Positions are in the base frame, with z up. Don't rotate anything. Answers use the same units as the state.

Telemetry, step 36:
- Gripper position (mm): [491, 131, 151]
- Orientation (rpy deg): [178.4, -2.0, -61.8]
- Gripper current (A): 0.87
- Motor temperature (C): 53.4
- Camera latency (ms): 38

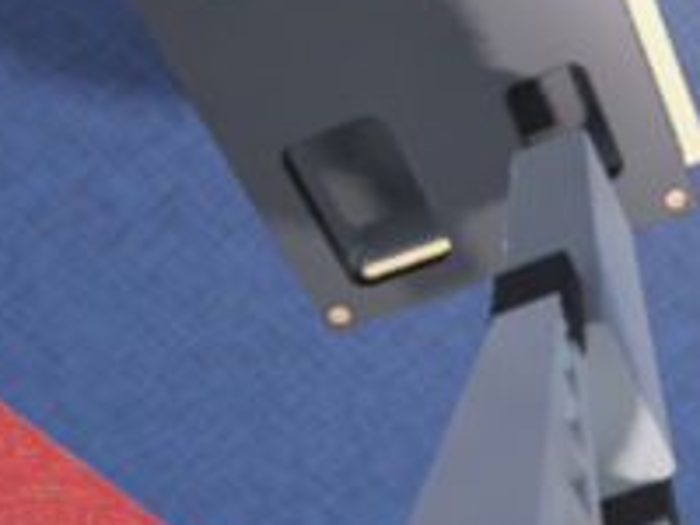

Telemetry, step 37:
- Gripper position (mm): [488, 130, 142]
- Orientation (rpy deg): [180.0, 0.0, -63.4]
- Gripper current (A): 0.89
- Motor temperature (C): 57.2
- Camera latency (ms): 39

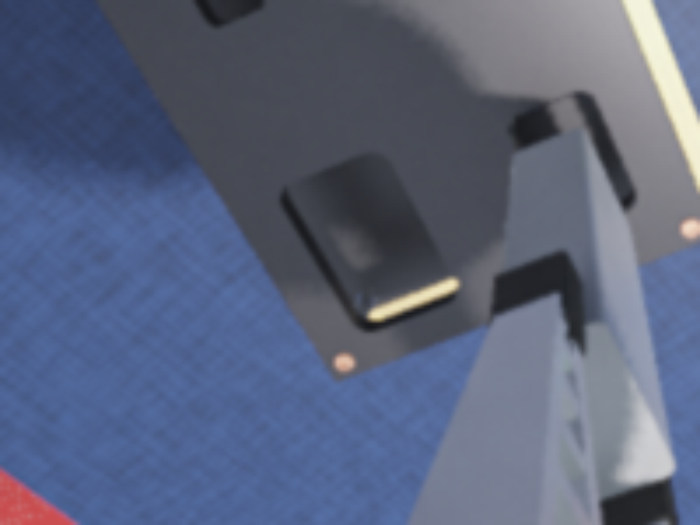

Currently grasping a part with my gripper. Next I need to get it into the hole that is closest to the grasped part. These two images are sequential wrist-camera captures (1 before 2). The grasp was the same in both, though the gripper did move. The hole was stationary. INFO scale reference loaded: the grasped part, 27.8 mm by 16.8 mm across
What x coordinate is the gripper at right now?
488 mm
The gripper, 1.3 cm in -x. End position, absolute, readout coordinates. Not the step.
[475, 130, 142]
